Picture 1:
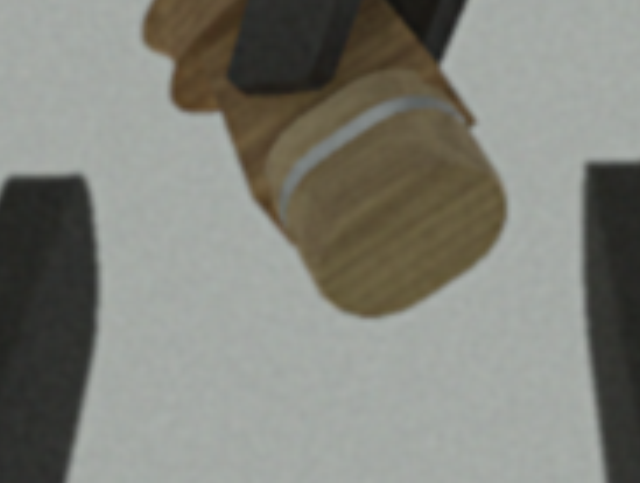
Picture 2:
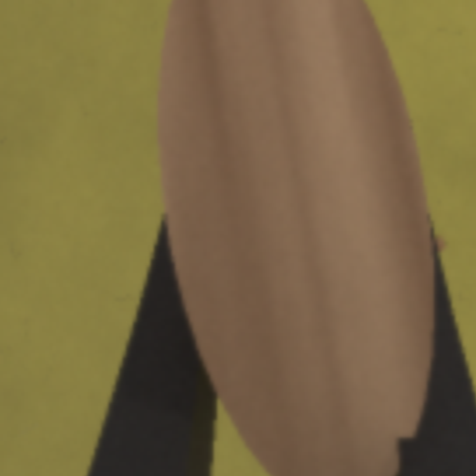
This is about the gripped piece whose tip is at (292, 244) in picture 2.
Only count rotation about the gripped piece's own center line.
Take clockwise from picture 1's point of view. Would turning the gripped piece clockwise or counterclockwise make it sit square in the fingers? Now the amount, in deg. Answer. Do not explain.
Counterclockwise, 11°

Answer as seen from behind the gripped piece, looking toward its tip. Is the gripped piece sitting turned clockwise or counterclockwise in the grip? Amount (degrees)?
Counterclockwise, 11°
